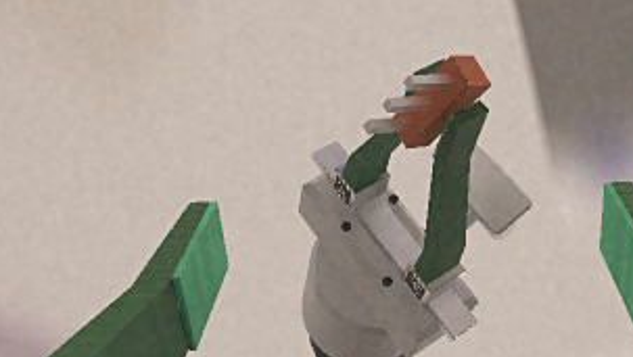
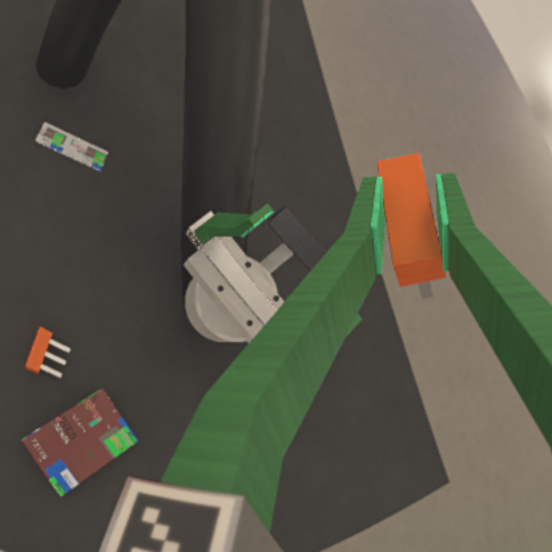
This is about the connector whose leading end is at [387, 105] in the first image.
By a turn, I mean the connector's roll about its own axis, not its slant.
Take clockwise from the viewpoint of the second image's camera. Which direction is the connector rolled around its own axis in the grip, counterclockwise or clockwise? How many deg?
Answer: Counterclockwise, 7°
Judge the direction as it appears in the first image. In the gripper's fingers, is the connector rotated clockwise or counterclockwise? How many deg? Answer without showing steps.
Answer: Clockwise, 7°
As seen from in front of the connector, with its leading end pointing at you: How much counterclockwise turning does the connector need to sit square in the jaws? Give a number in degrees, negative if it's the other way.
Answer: +7
